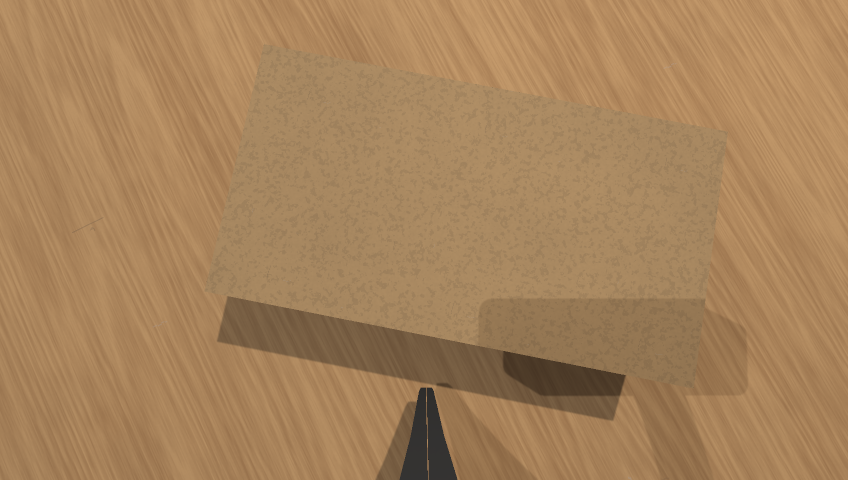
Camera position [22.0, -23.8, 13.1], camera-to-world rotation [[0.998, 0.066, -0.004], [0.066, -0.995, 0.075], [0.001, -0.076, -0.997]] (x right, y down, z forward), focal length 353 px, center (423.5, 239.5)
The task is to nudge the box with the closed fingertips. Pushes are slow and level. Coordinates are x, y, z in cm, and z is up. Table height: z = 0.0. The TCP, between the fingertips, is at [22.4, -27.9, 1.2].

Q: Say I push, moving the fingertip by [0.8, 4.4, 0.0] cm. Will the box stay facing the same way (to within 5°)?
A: Yes

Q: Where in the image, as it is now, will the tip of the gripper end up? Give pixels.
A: [457, 258]

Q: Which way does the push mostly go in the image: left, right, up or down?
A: up

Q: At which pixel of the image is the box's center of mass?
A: [464, 217]

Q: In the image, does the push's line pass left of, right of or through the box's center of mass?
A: Through it
